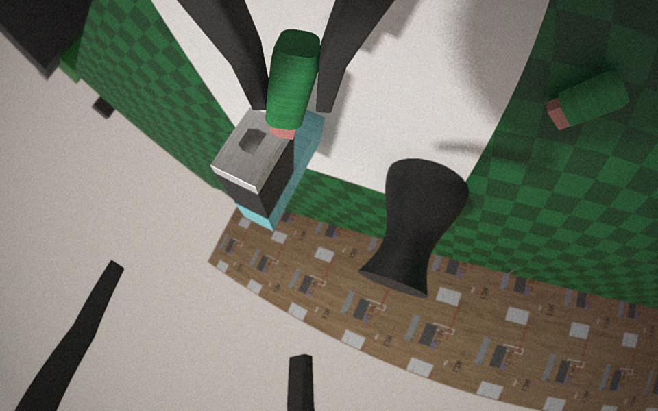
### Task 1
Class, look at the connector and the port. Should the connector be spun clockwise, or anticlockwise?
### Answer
clockwise
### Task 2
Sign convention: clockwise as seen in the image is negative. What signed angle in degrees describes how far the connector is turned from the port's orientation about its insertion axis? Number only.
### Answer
23
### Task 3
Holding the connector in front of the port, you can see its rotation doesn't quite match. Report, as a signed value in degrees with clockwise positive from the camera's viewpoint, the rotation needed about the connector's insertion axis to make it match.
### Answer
+23 degrees
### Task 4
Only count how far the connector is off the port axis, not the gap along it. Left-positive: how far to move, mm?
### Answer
16 mm
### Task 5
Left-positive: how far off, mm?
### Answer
-16 mm
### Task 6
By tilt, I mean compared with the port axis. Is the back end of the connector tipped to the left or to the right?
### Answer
right
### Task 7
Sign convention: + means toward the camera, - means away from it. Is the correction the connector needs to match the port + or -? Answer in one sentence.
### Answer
The correction is -.
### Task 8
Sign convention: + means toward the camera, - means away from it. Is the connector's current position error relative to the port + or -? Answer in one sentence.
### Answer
The error is +.
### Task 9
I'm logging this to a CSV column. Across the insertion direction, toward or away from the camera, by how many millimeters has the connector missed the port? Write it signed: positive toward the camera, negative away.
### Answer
7
